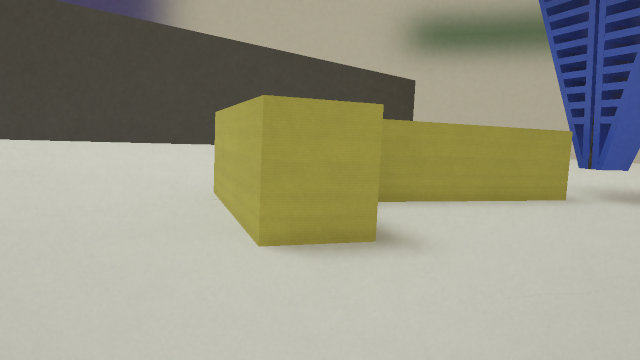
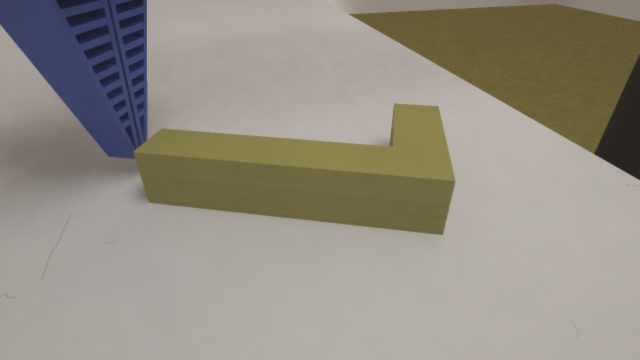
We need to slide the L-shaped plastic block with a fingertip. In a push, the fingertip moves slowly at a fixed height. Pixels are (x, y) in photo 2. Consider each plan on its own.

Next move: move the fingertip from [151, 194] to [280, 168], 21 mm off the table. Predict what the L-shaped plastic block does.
It slides, and turns clockwise by about 10° (seen from above).

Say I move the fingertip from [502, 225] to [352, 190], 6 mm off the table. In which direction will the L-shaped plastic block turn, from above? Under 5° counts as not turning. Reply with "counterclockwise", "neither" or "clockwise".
neither

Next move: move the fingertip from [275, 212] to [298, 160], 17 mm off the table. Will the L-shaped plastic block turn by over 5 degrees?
Yes

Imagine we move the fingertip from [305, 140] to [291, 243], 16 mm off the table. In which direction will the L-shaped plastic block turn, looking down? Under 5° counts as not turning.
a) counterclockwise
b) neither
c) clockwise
a

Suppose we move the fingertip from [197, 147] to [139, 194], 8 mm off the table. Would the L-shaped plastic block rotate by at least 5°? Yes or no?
Yes

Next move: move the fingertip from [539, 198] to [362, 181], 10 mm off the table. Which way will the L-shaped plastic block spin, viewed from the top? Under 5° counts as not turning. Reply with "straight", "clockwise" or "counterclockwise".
straight
